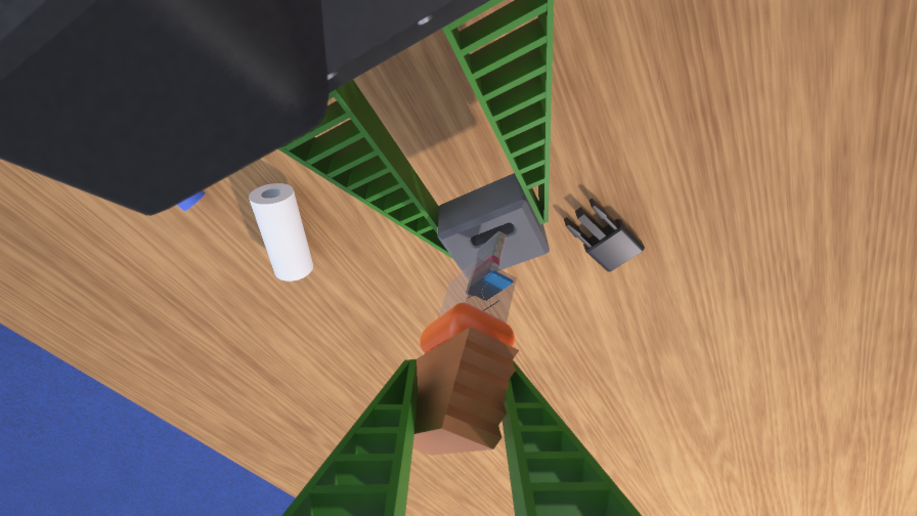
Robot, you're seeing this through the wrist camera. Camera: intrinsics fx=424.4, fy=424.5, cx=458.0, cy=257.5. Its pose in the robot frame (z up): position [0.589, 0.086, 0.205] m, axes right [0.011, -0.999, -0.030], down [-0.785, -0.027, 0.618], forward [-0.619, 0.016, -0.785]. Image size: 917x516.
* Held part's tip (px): (492, 242)
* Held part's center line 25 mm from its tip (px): (477, 295)
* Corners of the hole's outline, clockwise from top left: (468, 239), (511, 222), (516, 232), (474, 248)
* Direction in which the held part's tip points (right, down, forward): [0.26, -0.80, 0.55]
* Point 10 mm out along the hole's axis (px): (494, 251)
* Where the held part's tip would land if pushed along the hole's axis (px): (491, 231)
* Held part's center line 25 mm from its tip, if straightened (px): (496, 288)
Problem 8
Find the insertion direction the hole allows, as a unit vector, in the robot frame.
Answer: [0.08, 0.04, -1.00]
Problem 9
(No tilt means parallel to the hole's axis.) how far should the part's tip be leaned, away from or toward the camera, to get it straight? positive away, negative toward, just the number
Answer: +10°
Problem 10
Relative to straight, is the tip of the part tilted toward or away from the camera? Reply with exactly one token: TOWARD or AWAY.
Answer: TOWARD
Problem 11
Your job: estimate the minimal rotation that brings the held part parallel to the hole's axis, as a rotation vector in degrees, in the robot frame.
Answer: [15, 12, 2]
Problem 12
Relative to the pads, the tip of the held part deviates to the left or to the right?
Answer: Right
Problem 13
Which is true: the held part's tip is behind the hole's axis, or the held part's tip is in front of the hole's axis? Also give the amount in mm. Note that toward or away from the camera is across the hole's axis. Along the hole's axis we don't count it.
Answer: In front, 2.3 mm
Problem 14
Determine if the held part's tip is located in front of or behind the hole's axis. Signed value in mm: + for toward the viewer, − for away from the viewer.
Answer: 2.3
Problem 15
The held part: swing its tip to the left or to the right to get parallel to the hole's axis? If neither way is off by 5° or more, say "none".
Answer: Left
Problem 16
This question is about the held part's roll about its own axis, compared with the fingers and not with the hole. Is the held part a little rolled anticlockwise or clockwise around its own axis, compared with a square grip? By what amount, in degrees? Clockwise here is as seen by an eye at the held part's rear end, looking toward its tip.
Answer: Clockwise, 27°
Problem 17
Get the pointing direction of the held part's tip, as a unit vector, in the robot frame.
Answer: [0.29, -0.23, -0.93]
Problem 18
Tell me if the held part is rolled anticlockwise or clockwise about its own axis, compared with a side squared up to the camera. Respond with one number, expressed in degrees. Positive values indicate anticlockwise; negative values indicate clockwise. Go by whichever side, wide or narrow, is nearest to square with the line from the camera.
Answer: -21
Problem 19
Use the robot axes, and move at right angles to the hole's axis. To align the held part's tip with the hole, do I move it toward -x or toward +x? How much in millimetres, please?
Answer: -x, 2.2 mm
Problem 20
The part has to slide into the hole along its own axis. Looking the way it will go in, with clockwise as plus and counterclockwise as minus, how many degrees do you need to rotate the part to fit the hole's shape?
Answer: +34°
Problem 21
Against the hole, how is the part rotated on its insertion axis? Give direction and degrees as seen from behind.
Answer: Anticlockwise 34°
